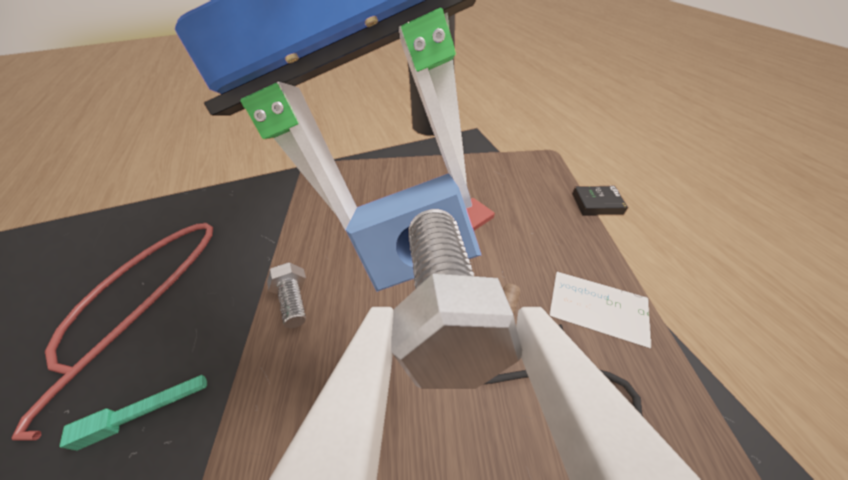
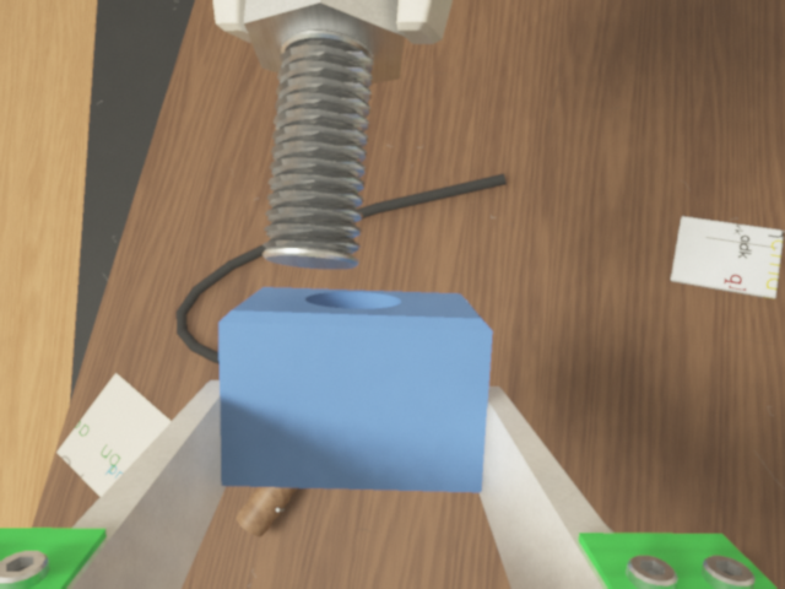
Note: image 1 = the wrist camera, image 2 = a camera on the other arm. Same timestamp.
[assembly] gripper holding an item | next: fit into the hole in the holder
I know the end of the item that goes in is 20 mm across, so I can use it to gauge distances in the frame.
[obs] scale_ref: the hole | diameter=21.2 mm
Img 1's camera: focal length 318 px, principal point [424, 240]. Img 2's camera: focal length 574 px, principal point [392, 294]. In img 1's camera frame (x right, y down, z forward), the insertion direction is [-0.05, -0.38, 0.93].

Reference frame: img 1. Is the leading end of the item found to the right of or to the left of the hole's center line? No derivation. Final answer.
right
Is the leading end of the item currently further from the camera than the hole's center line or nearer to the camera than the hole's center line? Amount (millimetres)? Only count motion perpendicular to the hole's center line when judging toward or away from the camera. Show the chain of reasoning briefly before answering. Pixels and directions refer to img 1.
Img 1: tip at [432, 229], hole at [419, 246]
Img 2: tip at [311, 262], hole at [353, 299]
Let g be the gap along the axis, d the offset away from img 1's camera, and s the offset to the right in img 1
s ≈ 6.4 mm
In img 1 it looks -6.3 mm out along the axis: 0.4 g + 0.92 d - 0.05 s = -6.3
In img 2 it looks 7.2 mm out along the axis: 0.98 g + 0.17 d + 0.04 s = 7.2
Solving: g = 8.9 mm, d = -10.4 mm
Final answer: nearer, 10.4 mm
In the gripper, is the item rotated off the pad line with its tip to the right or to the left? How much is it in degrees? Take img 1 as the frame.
left, 6°
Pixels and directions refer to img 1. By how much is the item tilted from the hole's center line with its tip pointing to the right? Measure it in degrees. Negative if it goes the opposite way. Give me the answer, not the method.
-1
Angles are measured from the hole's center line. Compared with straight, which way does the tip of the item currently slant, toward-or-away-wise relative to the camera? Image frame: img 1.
Toward the camera
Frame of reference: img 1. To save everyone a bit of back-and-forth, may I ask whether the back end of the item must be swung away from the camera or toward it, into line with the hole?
Toward
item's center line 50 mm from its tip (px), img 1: [455, 331]
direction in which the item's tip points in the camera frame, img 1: [-0.10, -0.59, 0.80]
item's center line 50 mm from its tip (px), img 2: [329, 28]
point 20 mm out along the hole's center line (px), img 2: [355, 208]
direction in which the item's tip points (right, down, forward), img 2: [-0.07, 0.99, -0.09]
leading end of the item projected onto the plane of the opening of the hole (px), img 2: [310, 305]
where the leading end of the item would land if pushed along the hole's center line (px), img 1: [430, 222]
